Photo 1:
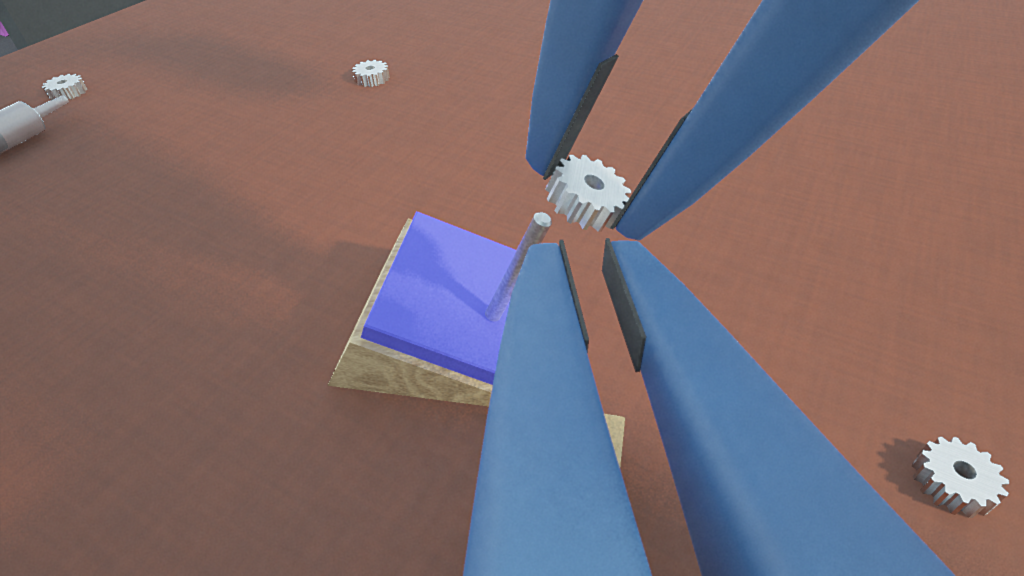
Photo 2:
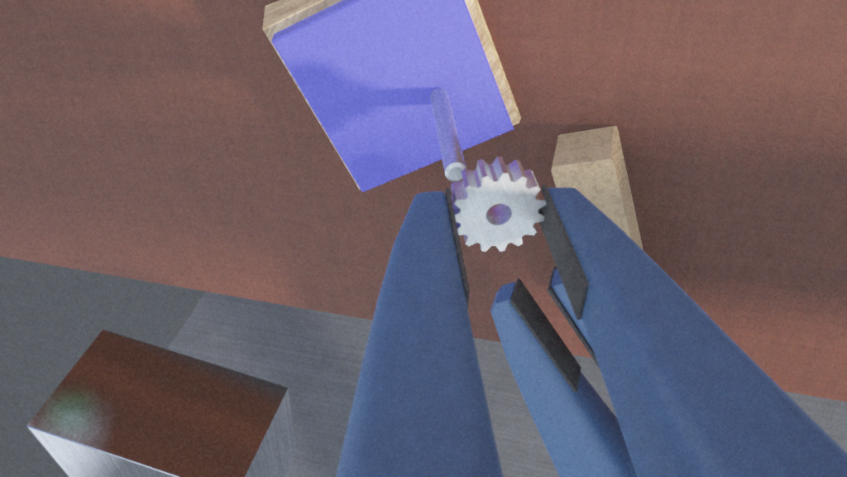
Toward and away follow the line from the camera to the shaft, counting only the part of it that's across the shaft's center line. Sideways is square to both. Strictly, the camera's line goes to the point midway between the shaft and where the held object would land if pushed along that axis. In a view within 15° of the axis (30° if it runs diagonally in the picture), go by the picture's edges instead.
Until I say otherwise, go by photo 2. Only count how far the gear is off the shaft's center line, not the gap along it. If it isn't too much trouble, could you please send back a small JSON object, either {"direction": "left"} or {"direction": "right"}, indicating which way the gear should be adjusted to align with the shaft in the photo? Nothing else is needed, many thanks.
{"direction": "left"}
